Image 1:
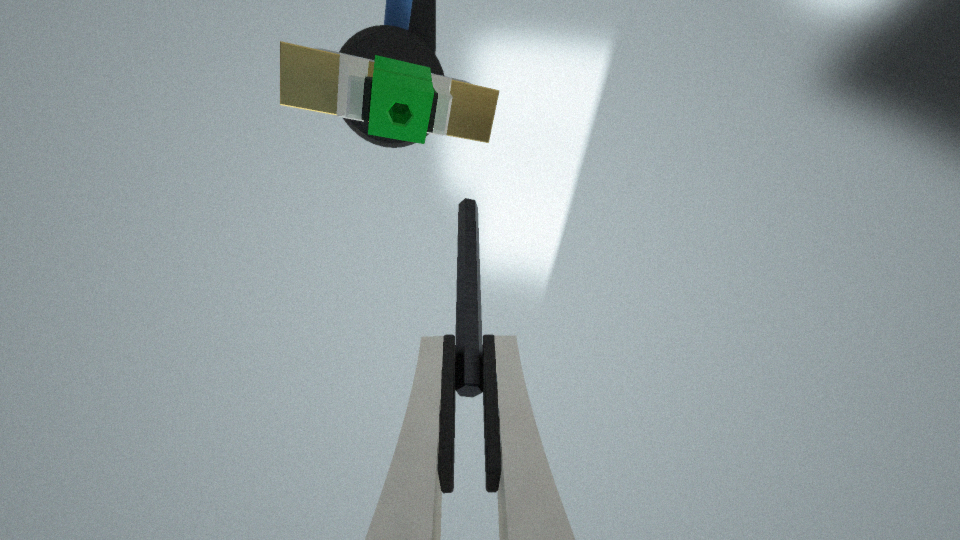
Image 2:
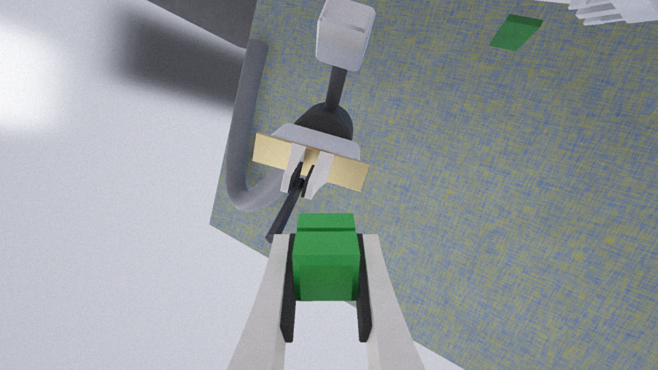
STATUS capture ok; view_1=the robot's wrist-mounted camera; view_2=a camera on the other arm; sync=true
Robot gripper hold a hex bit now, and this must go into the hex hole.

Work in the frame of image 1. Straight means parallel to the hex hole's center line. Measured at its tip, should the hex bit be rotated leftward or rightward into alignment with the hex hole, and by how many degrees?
Leftward, 7°

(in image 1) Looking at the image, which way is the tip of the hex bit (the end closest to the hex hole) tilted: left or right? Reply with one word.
right

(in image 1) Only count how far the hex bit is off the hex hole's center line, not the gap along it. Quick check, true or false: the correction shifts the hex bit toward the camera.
True

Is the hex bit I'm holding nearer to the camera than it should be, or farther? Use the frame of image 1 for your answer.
It's farther than it should be.

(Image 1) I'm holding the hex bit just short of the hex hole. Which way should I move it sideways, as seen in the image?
Left.
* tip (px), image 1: [468, 205]
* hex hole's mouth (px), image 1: [400, 114]
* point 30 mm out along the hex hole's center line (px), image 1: [400, 164]
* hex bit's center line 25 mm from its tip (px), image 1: [468, 257]
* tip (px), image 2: [271, 238]
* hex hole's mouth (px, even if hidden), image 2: [326, 233]
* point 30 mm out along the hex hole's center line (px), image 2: [326, 194]
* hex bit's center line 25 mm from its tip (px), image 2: [285, 211]
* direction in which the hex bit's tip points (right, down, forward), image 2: [-0.11, 0.40, -0.91]
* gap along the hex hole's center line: 20.0 mm
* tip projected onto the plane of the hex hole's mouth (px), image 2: [262, 270]
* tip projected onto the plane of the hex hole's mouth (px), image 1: [461, 172]
